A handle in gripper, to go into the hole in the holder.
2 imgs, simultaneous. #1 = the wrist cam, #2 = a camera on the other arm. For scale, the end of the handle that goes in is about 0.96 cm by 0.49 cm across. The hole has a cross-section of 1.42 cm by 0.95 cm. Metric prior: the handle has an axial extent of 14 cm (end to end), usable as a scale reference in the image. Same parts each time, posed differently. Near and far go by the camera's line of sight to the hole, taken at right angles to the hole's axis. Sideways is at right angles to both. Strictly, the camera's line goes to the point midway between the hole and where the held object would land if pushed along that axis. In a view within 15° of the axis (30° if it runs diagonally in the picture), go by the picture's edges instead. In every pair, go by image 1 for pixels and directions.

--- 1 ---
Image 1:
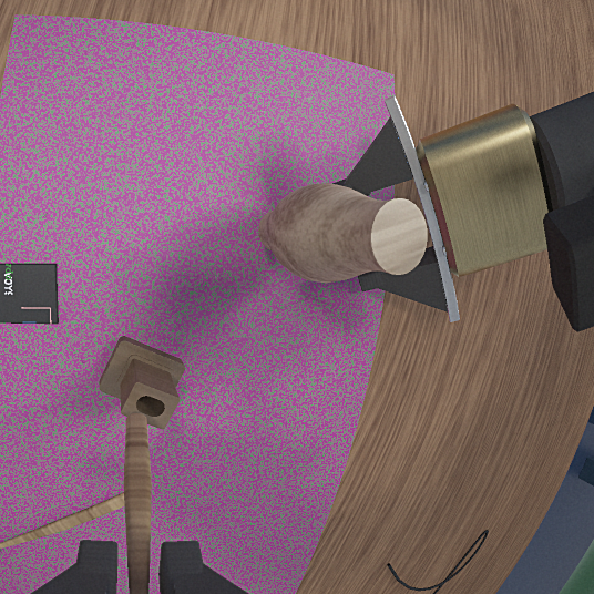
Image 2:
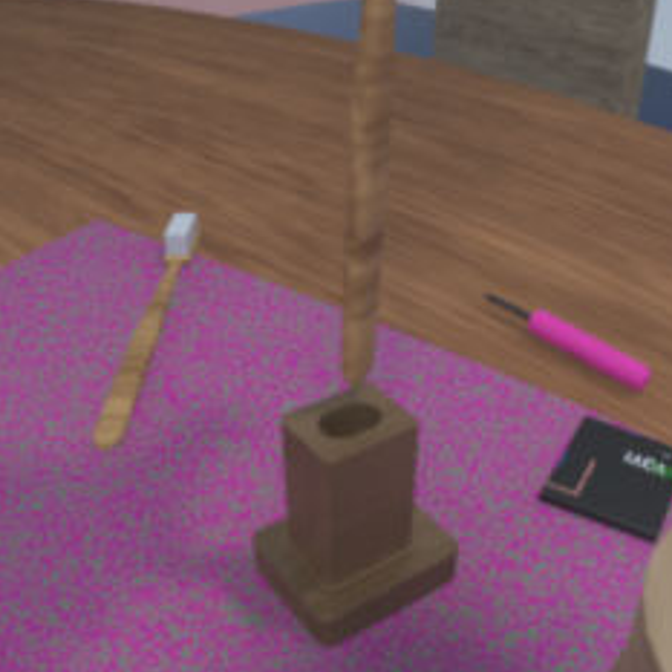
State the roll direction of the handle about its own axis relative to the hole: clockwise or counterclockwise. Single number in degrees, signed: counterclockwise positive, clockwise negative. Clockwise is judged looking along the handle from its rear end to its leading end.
25

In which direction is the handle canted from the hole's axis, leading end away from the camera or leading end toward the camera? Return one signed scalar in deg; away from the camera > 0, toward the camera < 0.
1

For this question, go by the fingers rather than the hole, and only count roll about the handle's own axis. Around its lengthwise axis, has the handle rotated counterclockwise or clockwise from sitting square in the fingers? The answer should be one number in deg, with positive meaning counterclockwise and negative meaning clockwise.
2
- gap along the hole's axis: 5.1 mm

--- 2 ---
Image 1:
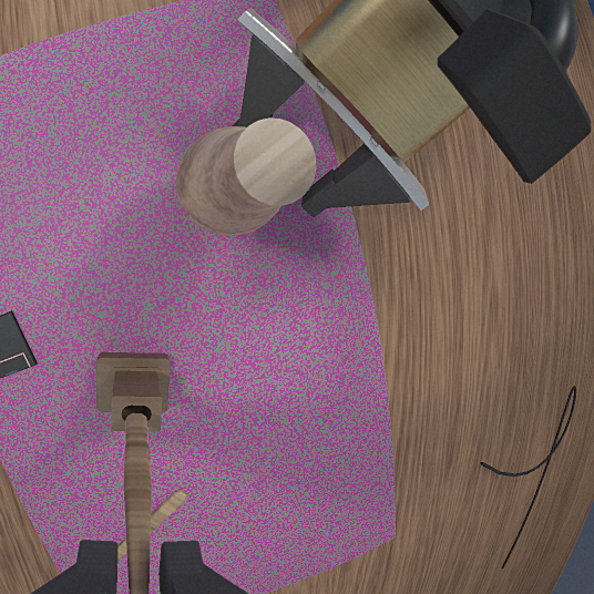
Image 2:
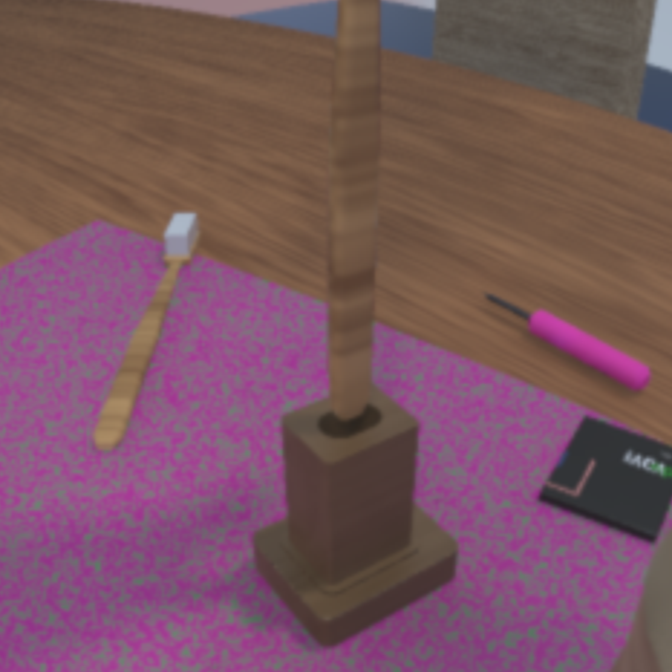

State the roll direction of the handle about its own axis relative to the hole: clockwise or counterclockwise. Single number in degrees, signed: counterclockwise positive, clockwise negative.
0

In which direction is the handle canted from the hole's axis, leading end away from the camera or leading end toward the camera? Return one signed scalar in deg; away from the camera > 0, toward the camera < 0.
0

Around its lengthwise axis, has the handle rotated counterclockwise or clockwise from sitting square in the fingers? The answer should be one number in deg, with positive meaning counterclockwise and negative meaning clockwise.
0
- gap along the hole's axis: 1.7 mm

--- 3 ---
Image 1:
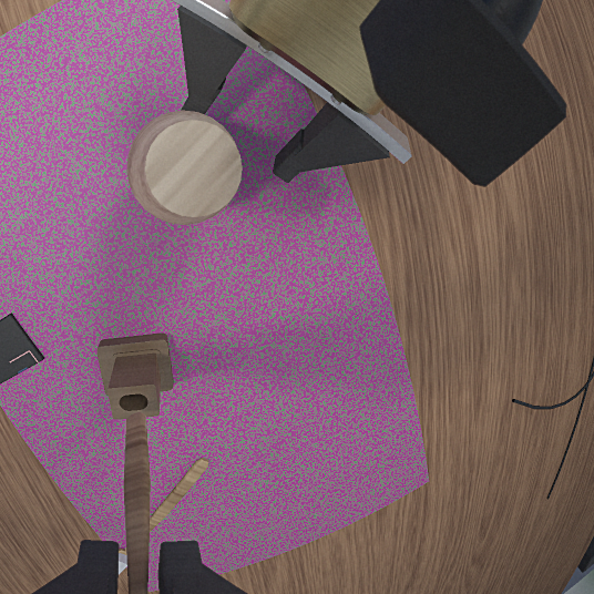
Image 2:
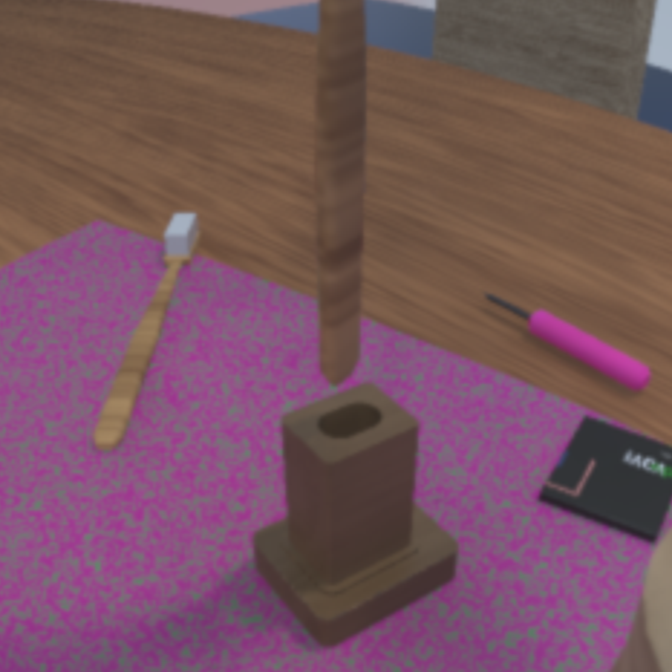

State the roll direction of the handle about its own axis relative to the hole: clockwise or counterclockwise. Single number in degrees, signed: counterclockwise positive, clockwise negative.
14

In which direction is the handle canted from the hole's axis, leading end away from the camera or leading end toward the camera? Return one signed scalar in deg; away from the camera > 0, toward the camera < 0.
8

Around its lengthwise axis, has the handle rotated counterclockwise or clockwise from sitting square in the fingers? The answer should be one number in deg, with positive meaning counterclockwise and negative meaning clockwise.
23
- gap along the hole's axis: 11.1 mm

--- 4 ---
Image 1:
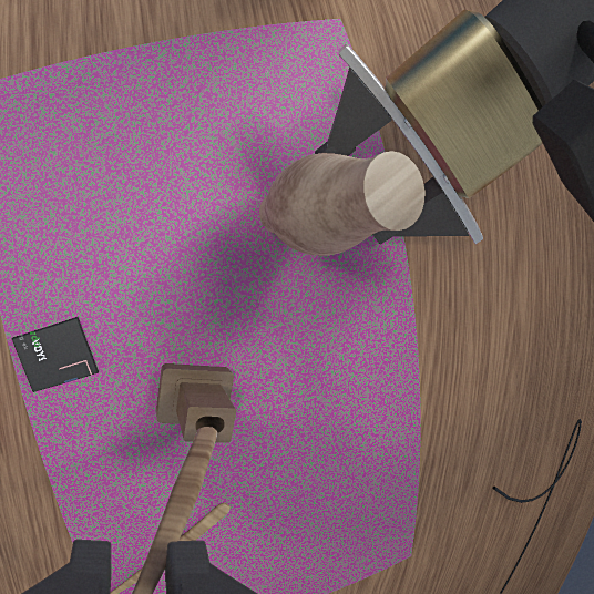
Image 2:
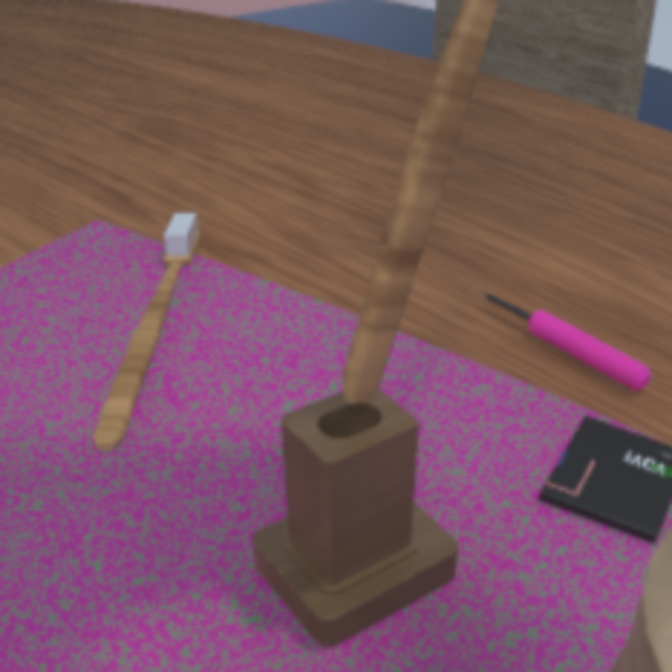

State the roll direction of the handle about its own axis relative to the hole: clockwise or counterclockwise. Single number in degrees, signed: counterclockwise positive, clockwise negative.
5

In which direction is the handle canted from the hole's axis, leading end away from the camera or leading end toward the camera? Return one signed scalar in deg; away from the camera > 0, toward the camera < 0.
8

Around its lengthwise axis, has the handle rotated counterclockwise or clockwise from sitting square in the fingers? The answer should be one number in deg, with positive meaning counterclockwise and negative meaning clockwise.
0
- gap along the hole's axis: 4.6 mm

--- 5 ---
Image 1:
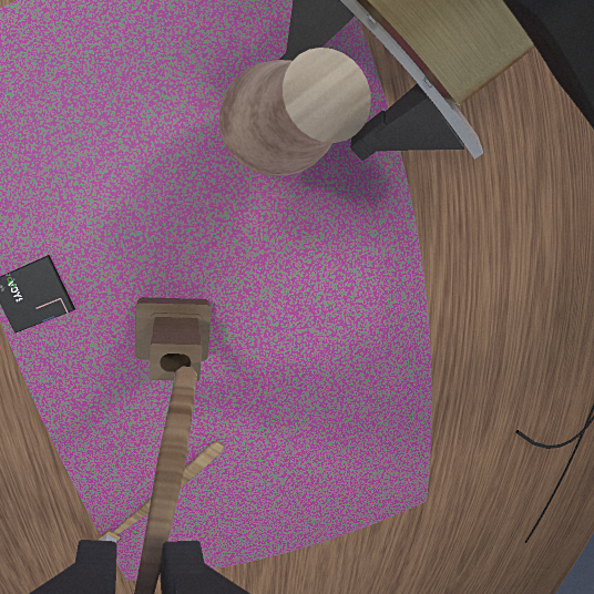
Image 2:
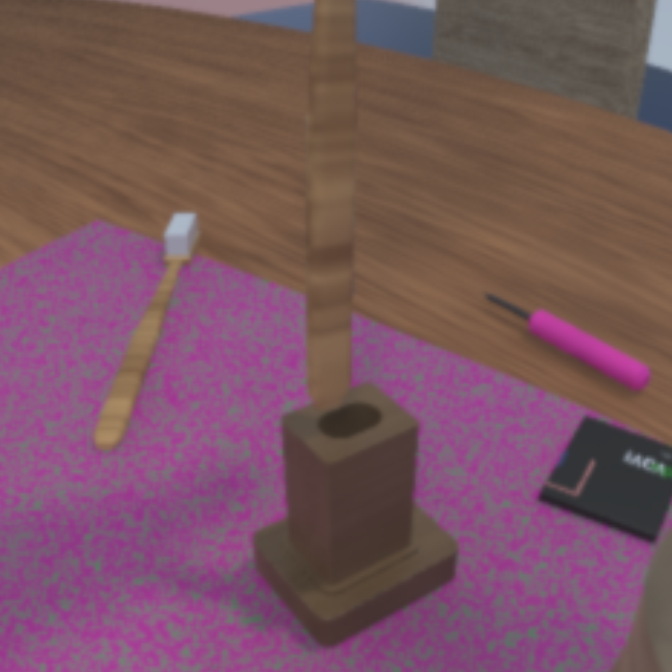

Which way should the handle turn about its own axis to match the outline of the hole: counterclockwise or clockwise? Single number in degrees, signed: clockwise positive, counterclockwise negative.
0

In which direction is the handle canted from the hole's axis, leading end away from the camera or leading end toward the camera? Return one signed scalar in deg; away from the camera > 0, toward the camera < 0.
-7

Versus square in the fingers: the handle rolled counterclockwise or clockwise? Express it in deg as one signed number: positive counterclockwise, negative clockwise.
1
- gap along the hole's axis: 6.0 mm

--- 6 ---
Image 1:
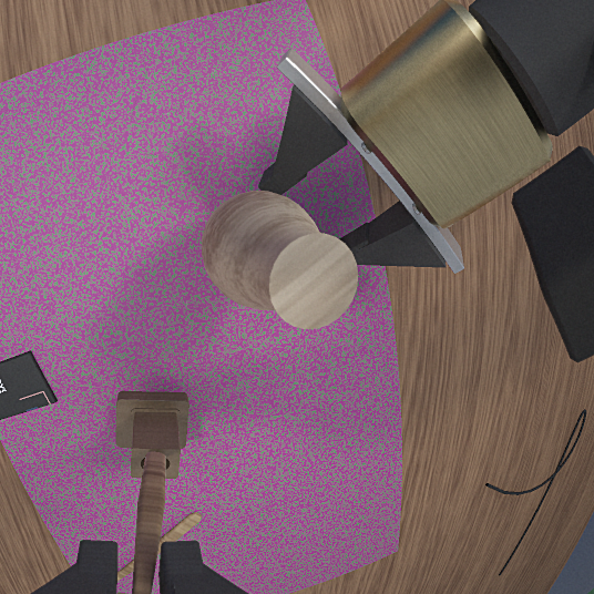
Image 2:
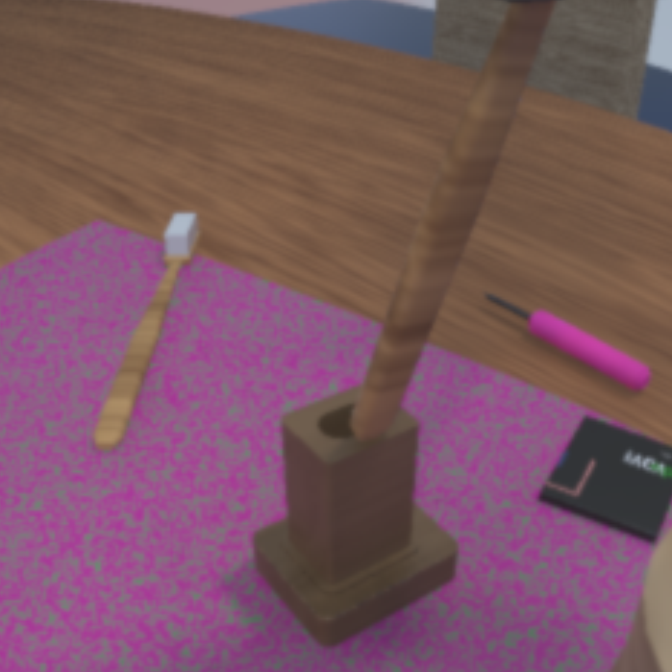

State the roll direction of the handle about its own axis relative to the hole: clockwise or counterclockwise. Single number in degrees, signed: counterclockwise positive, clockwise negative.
-6

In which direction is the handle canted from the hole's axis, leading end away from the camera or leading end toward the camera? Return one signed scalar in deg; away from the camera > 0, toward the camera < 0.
17

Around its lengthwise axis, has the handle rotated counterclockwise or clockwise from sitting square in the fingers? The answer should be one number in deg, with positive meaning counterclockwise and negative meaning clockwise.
-7
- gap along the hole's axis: 0.7 mm
